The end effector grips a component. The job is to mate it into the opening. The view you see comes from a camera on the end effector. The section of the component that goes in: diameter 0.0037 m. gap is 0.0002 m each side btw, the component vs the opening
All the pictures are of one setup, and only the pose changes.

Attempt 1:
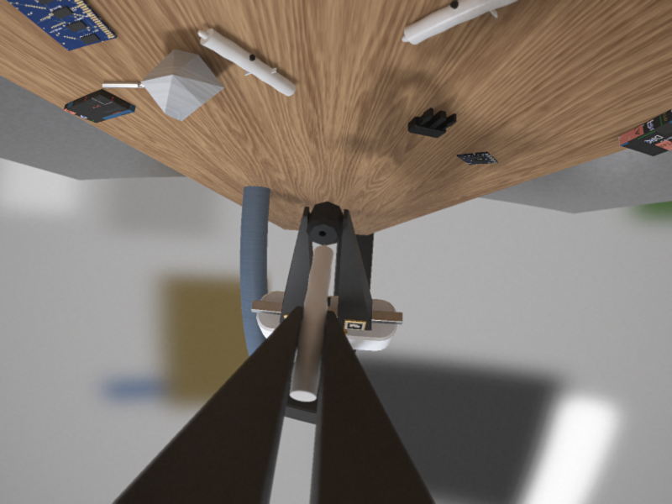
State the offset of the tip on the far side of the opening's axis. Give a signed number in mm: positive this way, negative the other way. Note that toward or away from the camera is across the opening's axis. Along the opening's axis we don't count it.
-0.4

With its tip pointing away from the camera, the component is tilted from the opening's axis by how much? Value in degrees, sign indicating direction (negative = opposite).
1.8

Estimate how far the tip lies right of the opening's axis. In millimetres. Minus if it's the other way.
2.1

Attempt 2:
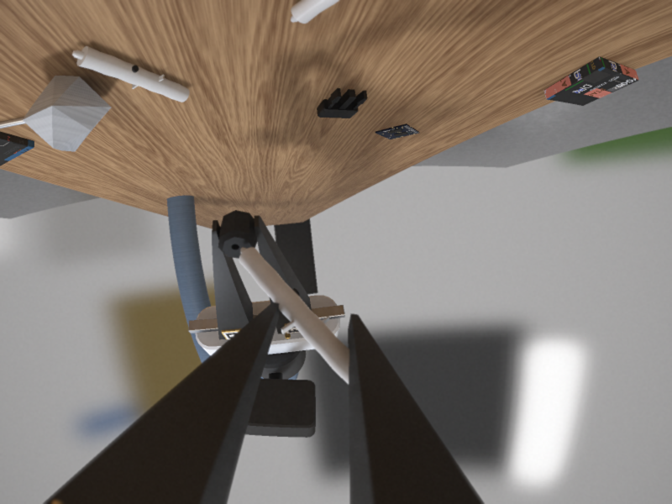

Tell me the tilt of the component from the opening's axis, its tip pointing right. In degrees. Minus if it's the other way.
-32.0

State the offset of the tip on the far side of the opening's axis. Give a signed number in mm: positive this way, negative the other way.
-0.9

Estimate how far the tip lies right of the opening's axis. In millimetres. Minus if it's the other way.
3.4

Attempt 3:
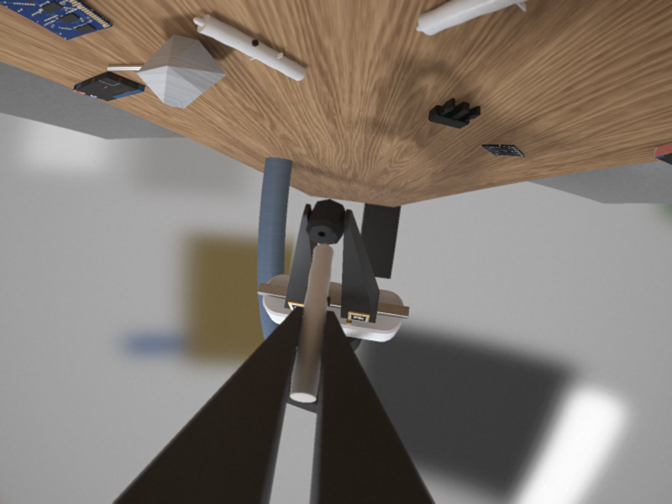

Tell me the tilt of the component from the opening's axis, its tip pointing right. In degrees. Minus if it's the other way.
-4.4

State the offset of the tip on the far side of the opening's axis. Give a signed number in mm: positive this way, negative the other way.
1.7

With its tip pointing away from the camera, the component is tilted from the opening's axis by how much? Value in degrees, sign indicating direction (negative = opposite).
7.2

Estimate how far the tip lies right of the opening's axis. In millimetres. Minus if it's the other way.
2.8

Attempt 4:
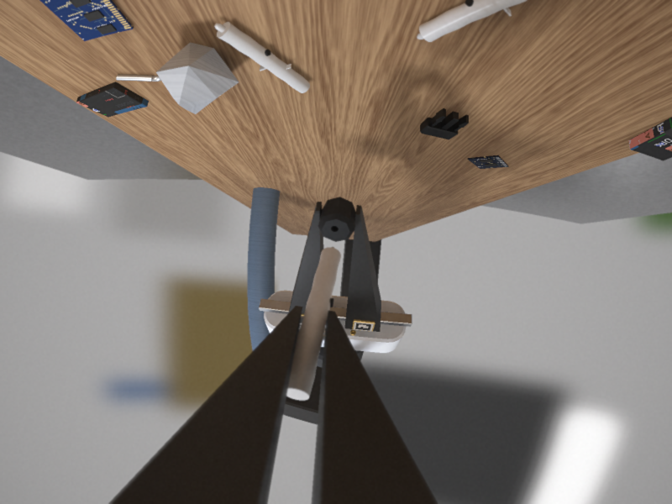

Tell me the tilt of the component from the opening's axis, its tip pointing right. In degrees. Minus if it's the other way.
3.0

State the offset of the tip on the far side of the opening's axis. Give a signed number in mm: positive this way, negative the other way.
3.8

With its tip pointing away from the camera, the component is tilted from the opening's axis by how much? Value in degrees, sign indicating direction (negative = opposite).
1.5

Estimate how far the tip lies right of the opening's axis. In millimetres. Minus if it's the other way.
0.8
